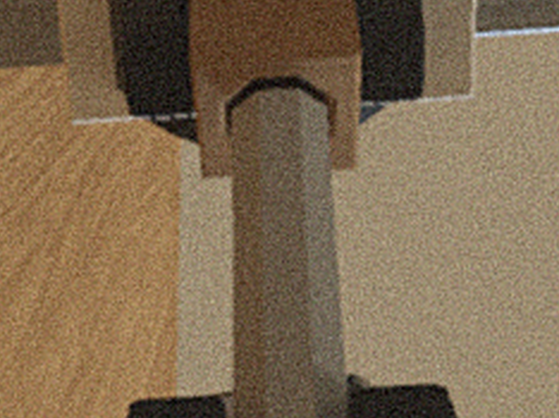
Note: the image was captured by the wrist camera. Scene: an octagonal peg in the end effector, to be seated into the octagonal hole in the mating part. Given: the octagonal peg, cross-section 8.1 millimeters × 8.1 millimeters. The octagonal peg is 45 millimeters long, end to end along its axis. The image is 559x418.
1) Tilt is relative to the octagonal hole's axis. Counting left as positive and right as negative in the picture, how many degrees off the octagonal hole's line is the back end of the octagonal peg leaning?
1.8°
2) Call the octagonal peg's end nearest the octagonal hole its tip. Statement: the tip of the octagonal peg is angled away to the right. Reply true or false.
true
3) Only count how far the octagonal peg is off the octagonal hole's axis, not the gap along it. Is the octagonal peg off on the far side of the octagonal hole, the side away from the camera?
No
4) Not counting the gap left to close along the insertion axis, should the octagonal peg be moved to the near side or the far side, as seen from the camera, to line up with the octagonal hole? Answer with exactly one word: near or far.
far
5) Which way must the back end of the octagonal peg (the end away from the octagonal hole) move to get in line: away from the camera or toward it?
Toward it
